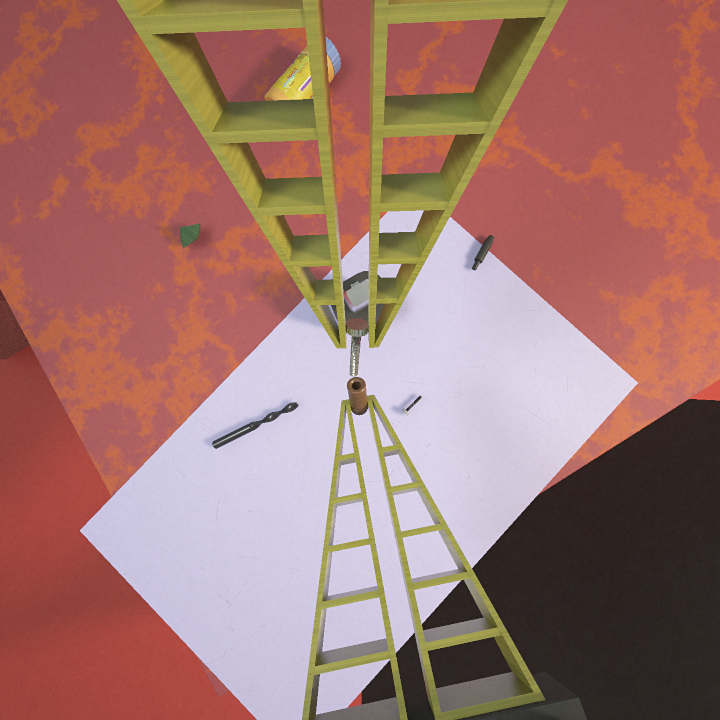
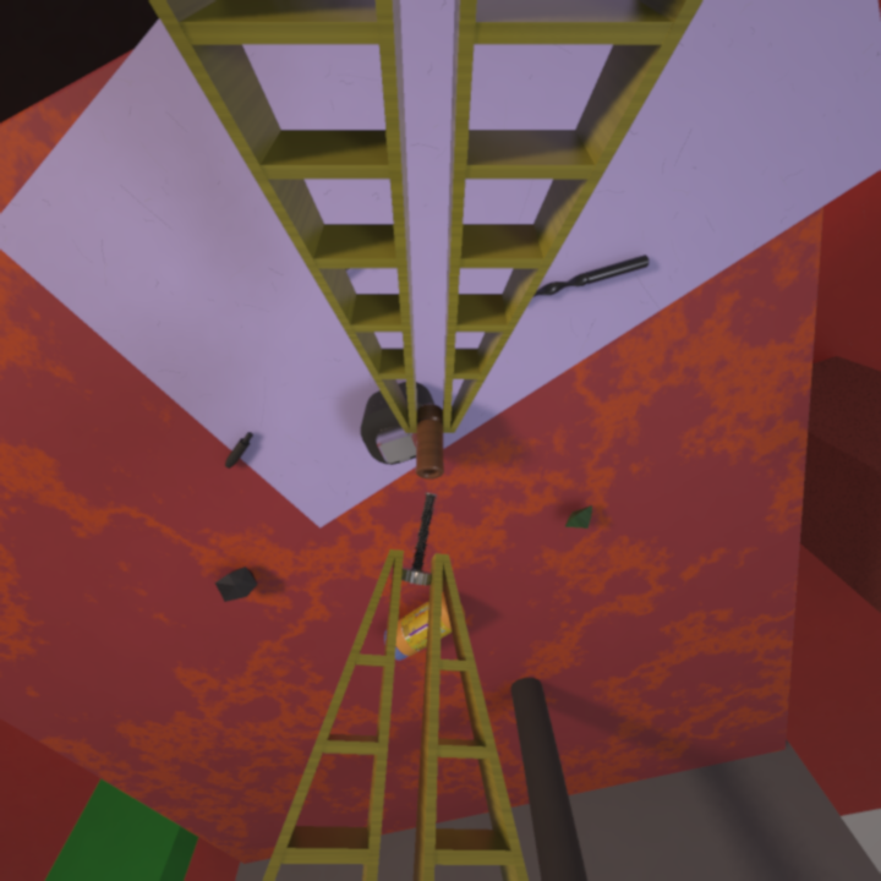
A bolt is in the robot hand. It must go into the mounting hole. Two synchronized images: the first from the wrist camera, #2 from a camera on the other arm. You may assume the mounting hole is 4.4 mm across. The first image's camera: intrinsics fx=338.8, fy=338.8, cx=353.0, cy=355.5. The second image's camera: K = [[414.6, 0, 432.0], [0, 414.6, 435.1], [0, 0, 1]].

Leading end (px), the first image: (353, 374)
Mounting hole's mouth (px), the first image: (356, 384)
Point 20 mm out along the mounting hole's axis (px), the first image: (352, 359)
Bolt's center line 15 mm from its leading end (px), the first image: (355, 346)
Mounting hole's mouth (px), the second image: (429, 473)
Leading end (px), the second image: (431, 493)
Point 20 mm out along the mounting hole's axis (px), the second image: (429, 537)
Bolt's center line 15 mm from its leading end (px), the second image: (421, 543)
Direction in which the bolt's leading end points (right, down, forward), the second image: [0.19, -0.96, 0.22]
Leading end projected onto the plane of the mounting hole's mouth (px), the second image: (431, 476)
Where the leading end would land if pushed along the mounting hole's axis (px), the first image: (354, 380)
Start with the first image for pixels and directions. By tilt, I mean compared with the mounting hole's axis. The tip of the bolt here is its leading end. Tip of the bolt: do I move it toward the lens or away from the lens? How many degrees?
Away from the lens, 17°
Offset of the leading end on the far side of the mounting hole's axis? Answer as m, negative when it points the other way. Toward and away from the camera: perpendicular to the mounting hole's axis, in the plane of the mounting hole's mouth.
0.002
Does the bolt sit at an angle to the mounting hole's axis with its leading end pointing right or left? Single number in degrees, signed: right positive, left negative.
-10
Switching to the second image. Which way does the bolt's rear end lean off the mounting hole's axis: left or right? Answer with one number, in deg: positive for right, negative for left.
-11
